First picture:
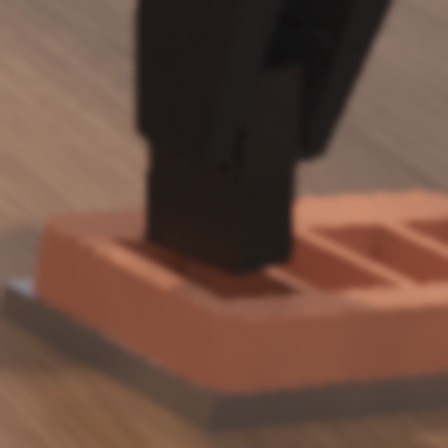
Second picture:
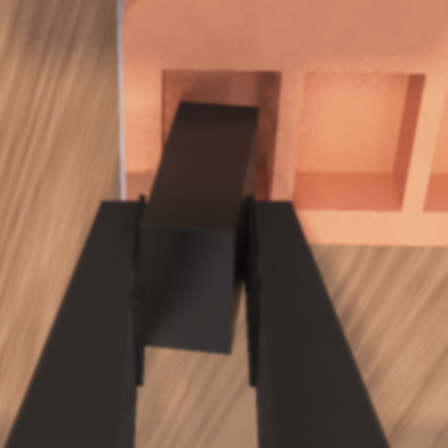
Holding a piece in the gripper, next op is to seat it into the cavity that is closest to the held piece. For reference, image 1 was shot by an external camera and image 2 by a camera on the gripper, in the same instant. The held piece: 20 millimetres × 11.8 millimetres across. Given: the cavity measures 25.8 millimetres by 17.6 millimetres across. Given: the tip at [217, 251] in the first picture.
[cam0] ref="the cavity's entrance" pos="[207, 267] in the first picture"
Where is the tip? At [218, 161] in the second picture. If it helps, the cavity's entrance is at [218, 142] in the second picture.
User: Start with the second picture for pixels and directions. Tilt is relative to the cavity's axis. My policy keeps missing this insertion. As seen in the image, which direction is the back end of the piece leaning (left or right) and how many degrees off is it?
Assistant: Left, 8 degrees
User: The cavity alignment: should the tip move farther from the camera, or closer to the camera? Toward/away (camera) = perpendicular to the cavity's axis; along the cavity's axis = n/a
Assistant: Closer
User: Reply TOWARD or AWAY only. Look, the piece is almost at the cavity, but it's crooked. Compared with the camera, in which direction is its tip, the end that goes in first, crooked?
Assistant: AWAY
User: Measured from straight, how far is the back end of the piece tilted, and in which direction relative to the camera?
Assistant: 5°, toward the camera
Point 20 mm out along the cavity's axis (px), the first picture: [233, 144]
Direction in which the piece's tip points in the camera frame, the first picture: [0.02, 0.97, 0.25]
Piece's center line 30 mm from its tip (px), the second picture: [189, 283]
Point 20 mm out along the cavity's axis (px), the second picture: [220, 226]
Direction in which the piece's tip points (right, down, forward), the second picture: [0.16, -0.55, 0.82]
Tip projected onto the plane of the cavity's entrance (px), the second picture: [217, 149]
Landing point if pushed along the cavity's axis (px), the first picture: [213, 270]
